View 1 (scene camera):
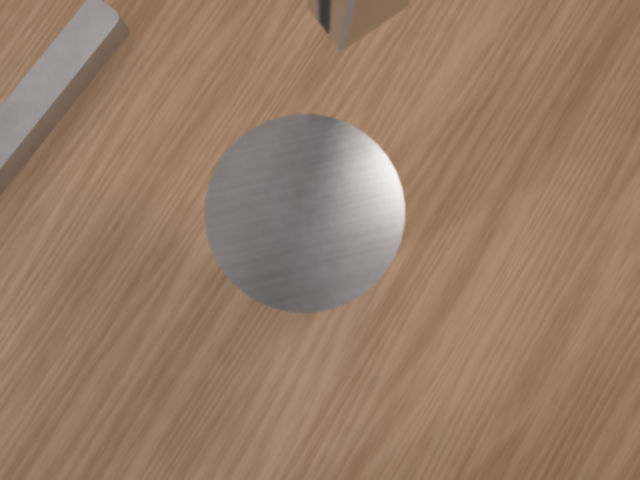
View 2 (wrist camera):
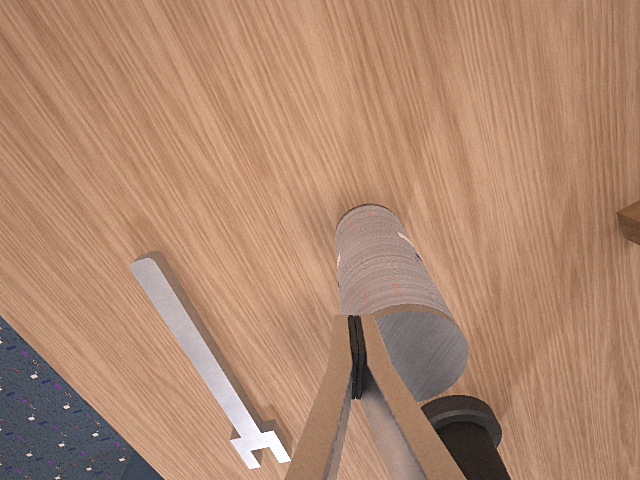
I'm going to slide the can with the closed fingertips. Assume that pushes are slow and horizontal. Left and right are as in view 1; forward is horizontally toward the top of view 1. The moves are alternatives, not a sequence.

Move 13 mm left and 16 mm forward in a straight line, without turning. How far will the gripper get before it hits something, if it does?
All the way

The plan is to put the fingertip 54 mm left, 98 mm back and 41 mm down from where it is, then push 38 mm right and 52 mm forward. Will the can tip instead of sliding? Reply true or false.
true

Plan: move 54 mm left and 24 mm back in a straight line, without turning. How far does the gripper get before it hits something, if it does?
All the way
